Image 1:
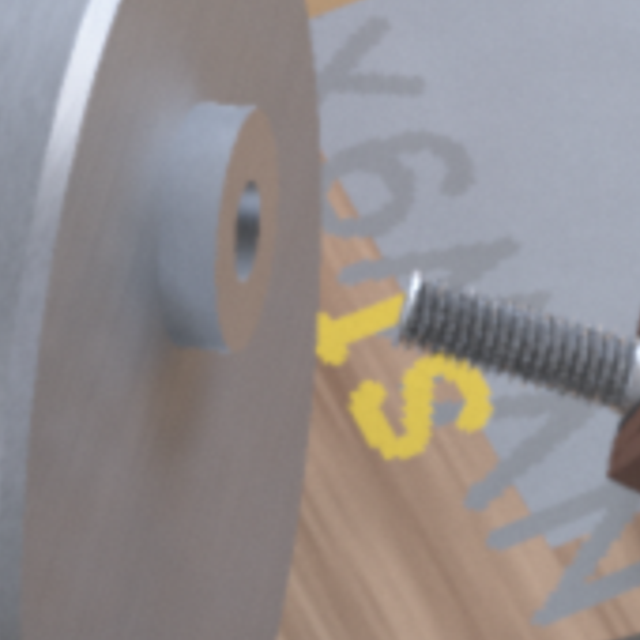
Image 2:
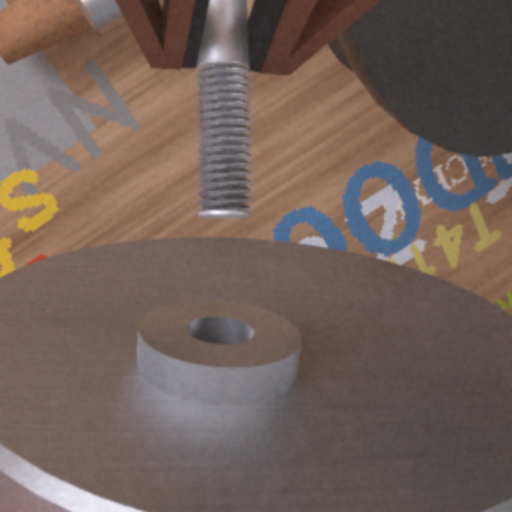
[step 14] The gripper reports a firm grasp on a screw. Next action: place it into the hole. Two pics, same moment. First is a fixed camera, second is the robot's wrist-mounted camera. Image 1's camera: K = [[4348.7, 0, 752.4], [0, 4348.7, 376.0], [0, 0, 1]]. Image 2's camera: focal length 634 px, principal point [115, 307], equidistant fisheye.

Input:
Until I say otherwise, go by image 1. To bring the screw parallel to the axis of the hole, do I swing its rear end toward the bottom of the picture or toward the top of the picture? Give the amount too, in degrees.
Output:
11° up
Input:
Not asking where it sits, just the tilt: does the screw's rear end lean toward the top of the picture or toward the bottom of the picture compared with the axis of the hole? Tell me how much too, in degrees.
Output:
11° down
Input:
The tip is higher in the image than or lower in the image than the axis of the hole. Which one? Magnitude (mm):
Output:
6 mm lower
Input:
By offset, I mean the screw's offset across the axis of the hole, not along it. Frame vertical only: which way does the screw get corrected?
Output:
Toward the top
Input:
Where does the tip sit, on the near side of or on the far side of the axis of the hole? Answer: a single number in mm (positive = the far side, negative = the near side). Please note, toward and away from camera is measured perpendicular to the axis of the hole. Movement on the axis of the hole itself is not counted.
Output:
6
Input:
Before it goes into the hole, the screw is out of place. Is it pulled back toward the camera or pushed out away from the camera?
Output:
Pushed out
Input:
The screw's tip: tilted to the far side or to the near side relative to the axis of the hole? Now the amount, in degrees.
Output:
14° to the near side
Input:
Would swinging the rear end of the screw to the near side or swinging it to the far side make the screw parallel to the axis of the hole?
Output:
near side
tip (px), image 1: [402, 309]
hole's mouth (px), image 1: [247, 230]
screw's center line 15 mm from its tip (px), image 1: [554, 354]
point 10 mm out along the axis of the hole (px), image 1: [351, 240]
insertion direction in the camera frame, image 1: [-0.99, -0.10, 0.12]
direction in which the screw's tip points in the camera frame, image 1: [-0.95, -0.28, -0.13]
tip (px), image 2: [224, 216]
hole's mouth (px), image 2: [220, 330]
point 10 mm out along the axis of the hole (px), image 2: [225, 261]
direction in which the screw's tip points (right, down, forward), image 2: [-0.01, 1.00, 0.07]
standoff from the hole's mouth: 14 mm
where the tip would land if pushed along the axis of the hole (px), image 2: [218, 307]
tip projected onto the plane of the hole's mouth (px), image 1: [256, 294]
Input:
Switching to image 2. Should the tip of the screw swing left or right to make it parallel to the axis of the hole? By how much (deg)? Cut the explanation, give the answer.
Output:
3° left
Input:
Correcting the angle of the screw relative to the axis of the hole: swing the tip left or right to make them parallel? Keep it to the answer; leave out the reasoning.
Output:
left
